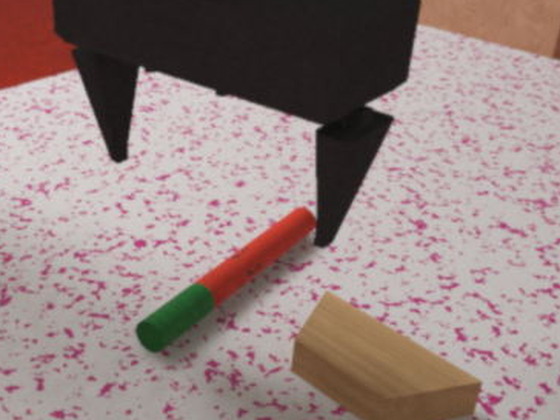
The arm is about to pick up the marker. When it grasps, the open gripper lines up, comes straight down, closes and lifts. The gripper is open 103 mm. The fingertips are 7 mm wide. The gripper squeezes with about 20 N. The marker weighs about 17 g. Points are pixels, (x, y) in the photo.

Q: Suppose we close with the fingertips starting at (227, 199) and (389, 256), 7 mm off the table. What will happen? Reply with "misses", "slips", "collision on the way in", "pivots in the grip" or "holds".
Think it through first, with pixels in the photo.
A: Way in: clear.
The fingers overlap it by 9 mm from their tips.
Width at the pads: 15 mm
Once gripped, the pads press on it head-on.
Weight: about 17 g
Center of mass: (234, 272), 66 mm horizontally from the middle of where it's gripped
The pads can hold that.
Answer: holds
